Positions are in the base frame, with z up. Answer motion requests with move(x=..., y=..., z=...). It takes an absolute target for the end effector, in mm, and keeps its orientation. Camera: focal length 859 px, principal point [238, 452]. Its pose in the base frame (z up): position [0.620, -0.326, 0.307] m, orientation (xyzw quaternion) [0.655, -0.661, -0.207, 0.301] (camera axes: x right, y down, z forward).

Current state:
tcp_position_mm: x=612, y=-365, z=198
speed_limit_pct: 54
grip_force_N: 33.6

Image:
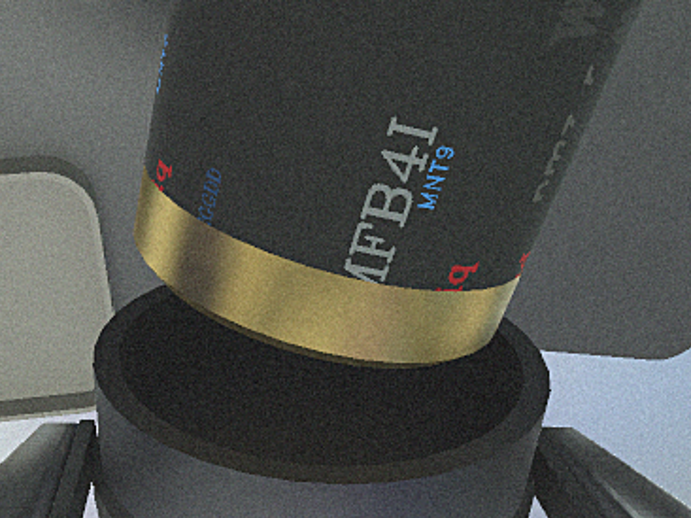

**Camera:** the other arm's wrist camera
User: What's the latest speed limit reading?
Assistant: 54%
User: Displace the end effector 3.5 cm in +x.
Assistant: move(x=647, y=-365, z=198)
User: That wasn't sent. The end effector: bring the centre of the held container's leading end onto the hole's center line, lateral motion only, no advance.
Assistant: move(x=612, y=-366, z=201)
